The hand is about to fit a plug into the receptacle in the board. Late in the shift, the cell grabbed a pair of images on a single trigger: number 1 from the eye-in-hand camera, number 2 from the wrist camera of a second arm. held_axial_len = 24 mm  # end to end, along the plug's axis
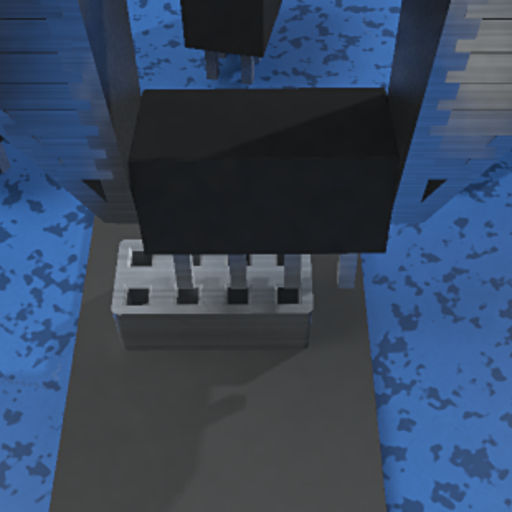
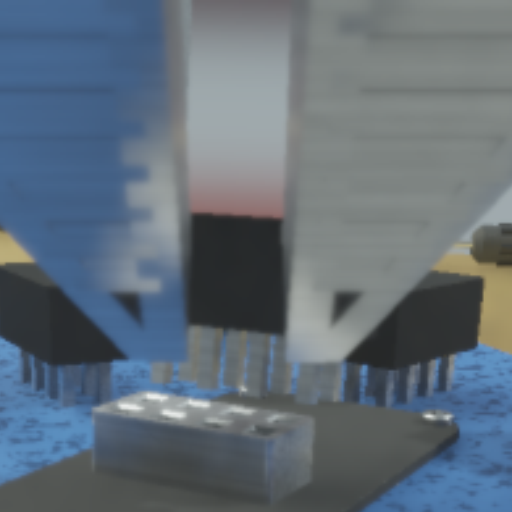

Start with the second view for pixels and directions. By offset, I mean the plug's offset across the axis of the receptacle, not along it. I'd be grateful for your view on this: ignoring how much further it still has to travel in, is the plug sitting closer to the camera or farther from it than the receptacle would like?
closer

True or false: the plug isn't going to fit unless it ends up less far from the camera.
False
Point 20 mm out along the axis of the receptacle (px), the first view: (204, 179)
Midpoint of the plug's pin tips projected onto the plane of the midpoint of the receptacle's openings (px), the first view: (265, 286)

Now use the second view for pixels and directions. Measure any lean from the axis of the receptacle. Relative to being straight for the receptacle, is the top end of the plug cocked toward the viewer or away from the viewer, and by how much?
Away from the viewer, 7°

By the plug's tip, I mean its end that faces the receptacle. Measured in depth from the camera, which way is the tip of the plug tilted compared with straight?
Toward the camera

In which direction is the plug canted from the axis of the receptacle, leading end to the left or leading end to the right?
Left

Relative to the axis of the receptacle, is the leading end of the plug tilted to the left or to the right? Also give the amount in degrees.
3° left
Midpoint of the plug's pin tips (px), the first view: (265, 265)
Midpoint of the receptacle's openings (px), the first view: (213, 274)
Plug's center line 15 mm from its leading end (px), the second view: (253, 286)
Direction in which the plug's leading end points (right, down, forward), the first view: [0.01, 0.63, 0.78]

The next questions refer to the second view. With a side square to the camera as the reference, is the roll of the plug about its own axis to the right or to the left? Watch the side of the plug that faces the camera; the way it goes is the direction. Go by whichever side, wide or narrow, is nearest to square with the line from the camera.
Left

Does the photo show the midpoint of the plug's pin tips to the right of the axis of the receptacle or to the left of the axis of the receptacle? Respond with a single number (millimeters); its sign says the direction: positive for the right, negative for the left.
6.2
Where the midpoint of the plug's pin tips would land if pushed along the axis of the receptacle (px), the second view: (243, 425)
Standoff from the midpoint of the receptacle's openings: 5.1 mm
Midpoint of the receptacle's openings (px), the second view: (202, 413)
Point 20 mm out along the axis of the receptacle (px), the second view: (204, 280)
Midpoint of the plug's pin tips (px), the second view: (244, 391)

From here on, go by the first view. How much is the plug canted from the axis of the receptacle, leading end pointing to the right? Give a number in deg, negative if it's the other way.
0
